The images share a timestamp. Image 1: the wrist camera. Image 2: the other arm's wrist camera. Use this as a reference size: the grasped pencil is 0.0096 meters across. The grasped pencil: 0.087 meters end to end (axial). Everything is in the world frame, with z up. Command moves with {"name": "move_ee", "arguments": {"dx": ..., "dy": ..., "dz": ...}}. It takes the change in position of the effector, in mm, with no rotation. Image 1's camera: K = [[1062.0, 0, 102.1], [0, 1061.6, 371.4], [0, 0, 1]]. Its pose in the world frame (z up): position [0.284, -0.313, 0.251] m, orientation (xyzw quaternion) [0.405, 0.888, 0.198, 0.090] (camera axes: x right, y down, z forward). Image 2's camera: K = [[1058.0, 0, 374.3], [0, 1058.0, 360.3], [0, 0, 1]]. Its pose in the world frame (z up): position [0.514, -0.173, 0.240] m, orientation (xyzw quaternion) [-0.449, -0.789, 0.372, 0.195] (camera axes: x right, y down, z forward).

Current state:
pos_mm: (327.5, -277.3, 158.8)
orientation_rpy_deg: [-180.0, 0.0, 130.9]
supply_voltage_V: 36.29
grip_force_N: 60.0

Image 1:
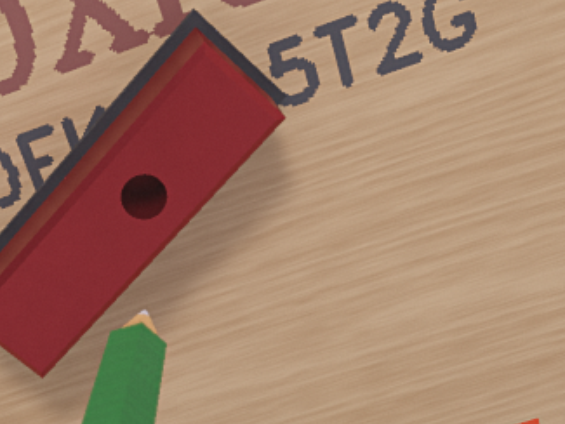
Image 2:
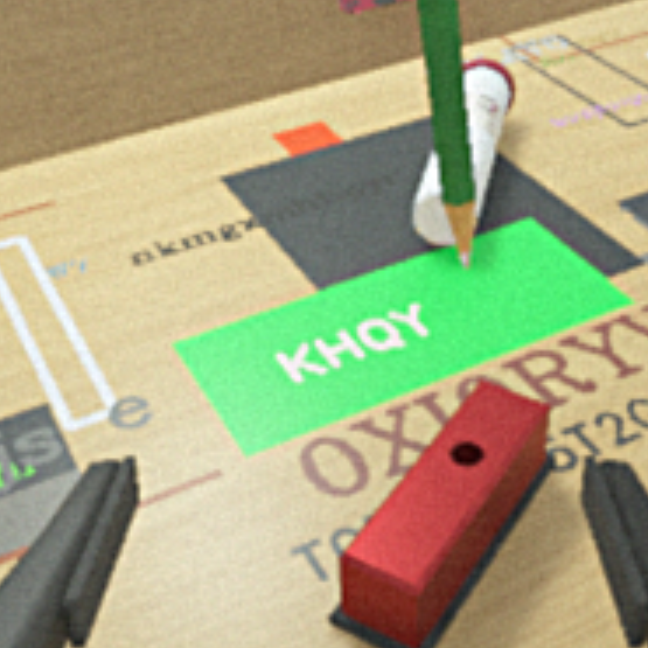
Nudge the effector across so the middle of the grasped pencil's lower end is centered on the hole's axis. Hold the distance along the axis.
{"name": "move_ee", "arguments": {"dx": -2.1, "dy": 1.1, "dz": 0.0}}

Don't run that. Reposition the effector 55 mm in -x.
{"name": "move_ee", "arguments": {"dx": -55.0, "dy": 0.0, "dz": 0.0}}
